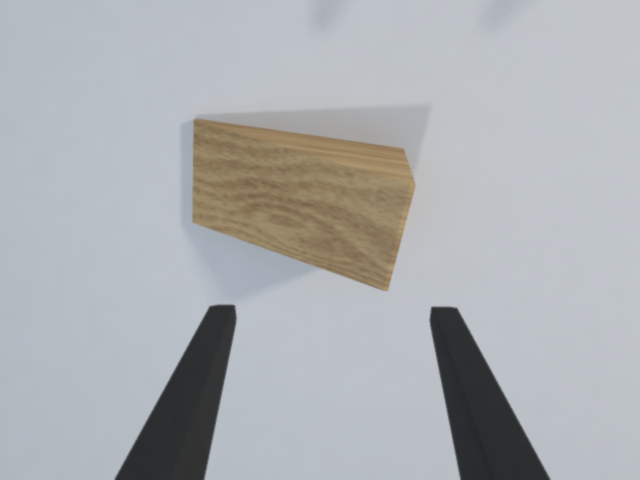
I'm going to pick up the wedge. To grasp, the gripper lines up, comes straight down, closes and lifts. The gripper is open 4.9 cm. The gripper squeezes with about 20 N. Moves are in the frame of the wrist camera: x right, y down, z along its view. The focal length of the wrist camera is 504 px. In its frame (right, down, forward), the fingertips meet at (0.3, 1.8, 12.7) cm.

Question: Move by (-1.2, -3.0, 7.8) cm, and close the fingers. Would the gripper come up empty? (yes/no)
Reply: yes
